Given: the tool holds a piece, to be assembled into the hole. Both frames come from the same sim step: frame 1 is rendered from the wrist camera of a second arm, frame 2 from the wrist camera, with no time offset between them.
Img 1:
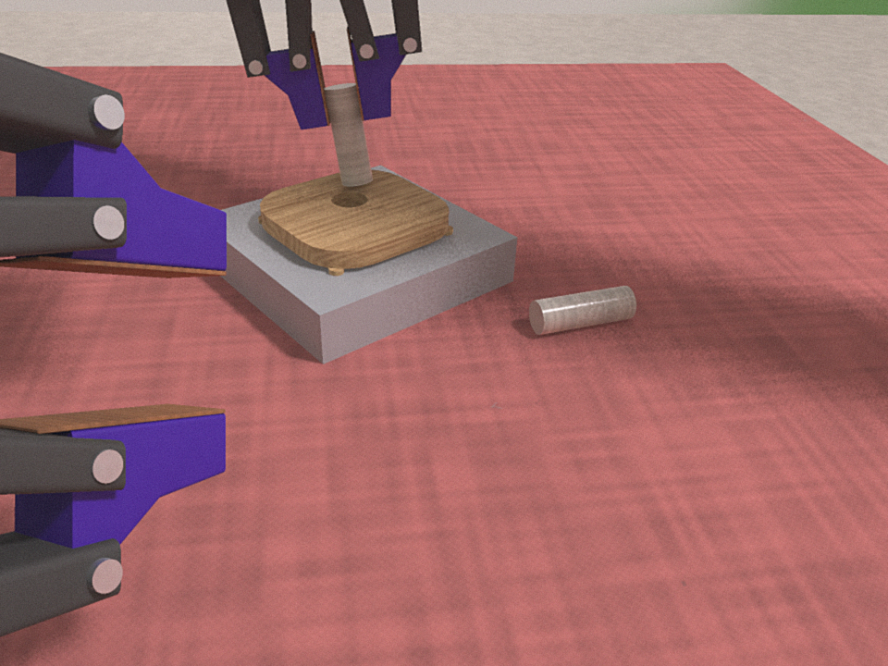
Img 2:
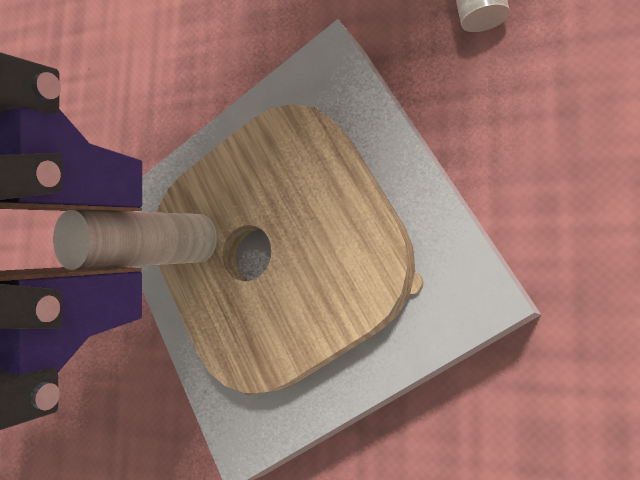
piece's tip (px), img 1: [357, 181]
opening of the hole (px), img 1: [349, 199]
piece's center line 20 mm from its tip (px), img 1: [347, 128]
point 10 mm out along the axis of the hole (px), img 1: [348, 173]
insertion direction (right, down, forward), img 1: [-0.04, 0.82, 0.57]
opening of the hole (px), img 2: [246, 253]
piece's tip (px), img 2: [198, 238]
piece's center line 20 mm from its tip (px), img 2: [132, 239]
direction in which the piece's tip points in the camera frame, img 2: [0.55, 0.00, 0.83]
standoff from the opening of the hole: 1 mm
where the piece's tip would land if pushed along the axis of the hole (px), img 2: [202, 238]
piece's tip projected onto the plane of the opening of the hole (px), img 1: [357, 185]

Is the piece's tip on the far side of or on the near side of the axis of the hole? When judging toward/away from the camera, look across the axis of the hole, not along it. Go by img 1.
far side

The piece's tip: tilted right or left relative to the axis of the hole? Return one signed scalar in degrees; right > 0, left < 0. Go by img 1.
8

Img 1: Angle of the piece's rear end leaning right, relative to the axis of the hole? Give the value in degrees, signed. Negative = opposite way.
-8

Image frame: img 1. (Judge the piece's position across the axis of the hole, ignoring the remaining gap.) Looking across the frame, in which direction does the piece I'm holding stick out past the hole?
To the right.

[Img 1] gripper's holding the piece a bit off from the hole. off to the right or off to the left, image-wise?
to the right

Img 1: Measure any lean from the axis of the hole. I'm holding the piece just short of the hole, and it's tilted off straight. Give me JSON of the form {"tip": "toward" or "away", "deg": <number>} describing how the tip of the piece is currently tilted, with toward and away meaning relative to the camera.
{"tip": "toward", "deg": 9}

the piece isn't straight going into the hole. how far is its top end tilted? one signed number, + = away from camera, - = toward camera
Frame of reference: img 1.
+9°

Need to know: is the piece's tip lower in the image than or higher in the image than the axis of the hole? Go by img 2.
higher
